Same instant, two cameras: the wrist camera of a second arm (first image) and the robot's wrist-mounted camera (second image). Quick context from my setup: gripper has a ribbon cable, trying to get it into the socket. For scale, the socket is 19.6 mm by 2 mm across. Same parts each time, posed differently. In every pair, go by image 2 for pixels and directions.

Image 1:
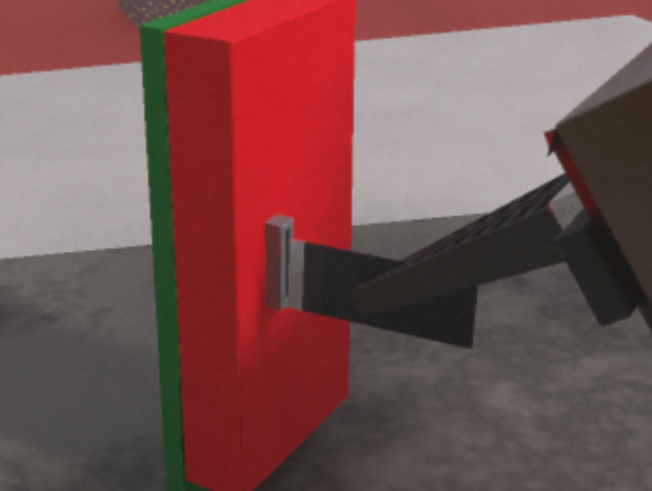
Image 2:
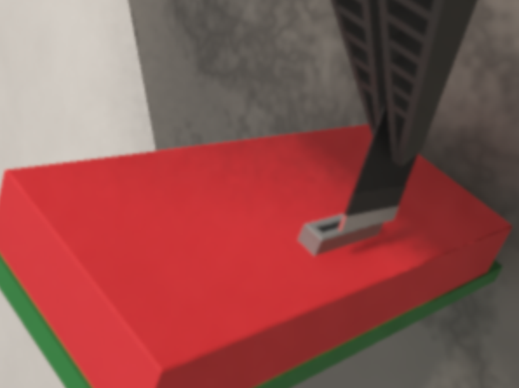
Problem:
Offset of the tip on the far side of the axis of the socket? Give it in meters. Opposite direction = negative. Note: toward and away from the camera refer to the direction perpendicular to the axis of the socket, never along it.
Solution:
-0.0043
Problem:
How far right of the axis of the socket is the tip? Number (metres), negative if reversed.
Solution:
+0.0047
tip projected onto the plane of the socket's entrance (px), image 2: (360, 238)
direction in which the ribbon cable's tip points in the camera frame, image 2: [-0.32, 0.89, 0.33]

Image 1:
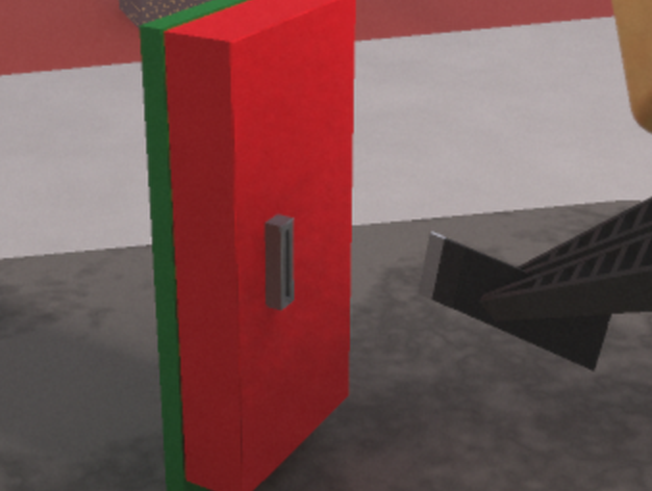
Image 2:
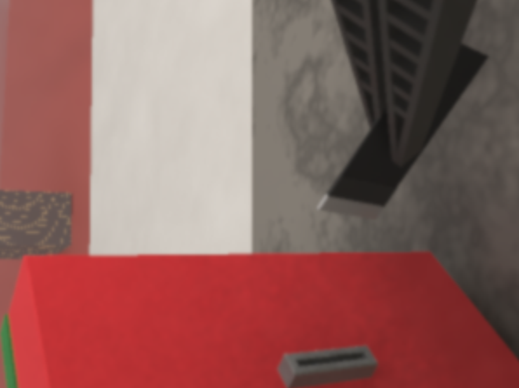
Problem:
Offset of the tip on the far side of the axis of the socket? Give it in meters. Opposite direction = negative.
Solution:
+0.0100
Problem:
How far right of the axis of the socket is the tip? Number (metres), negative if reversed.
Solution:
-0.0119
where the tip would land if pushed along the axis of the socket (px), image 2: (301, 312)
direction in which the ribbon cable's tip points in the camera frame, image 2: [-0.53, 0.80, 0.29]

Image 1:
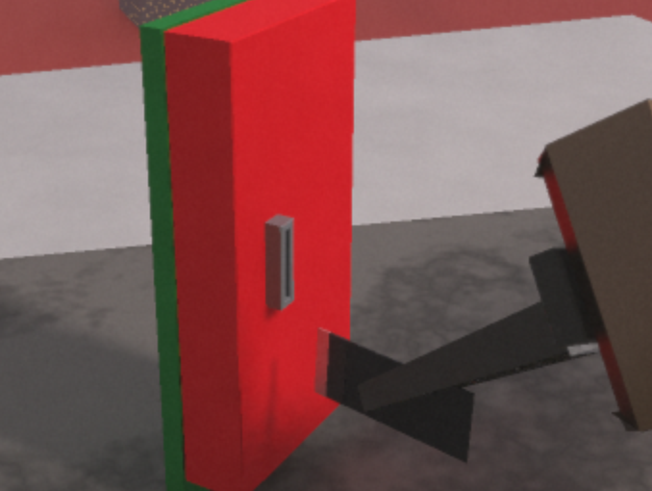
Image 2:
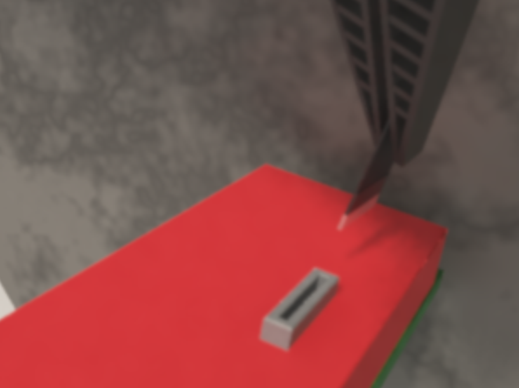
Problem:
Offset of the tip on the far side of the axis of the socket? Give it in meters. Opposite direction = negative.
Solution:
+0.0243
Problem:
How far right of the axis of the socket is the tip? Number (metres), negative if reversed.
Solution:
+0.0076
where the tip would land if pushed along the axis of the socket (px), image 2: (349, 247)
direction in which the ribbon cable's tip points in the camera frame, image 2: [-0.39, 0.85, 0.37]

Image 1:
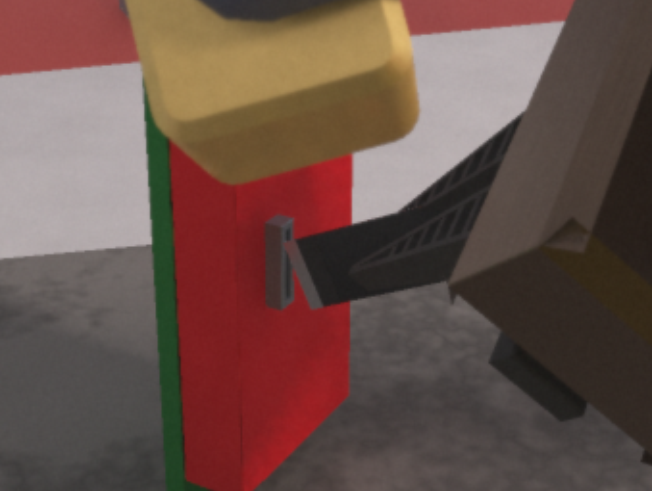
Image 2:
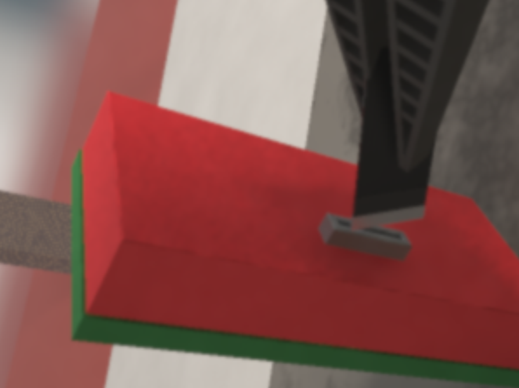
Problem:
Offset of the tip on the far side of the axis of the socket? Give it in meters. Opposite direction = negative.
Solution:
-0.0033
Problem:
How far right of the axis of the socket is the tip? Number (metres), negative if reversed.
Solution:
+0.0025
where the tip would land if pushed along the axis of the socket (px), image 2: (376, 240)
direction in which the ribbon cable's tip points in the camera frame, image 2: [-0.09, 0.83, 0.55]

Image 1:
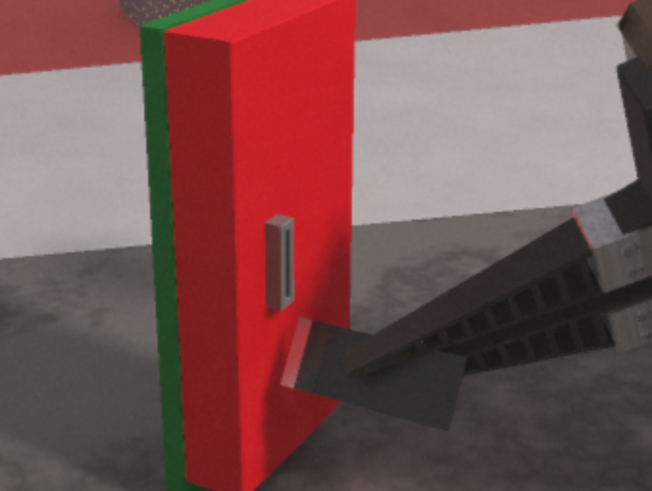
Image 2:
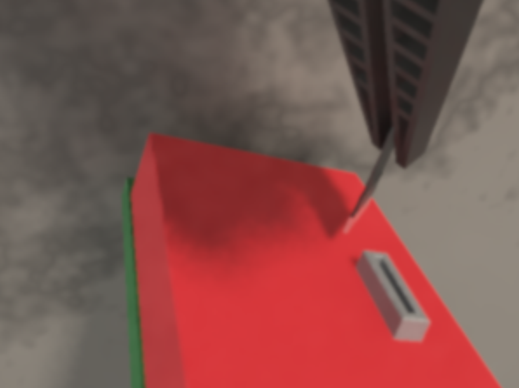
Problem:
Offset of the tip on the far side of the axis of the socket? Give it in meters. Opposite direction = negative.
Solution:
+0.0214
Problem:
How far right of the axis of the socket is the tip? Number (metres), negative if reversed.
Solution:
-0.0134
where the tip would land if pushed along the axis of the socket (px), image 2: (355, 219)
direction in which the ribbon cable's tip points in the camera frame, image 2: [-0.39, 0.87, 0.31]

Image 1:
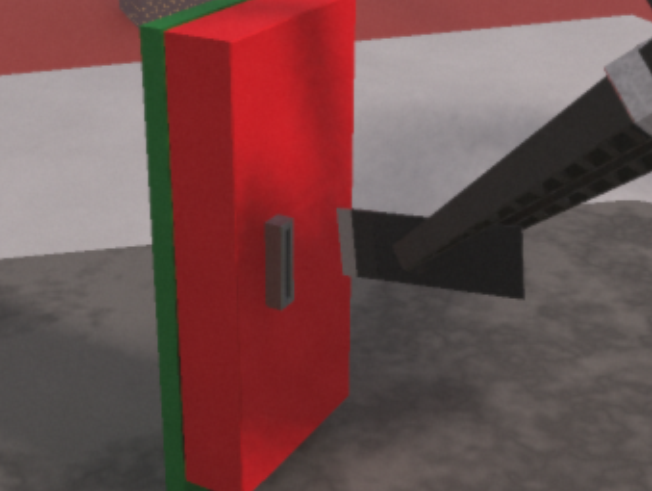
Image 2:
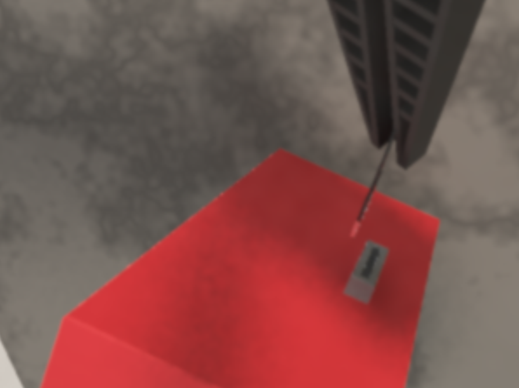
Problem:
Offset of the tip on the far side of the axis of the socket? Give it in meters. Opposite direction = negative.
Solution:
-0.0067
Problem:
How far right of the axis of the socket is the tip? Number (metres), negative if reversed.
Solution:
-0.0066
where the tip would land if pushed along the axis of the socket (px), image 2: (342, 260)
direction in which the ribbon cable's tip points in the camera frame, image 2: [-0.34, 0.87, 0.34]
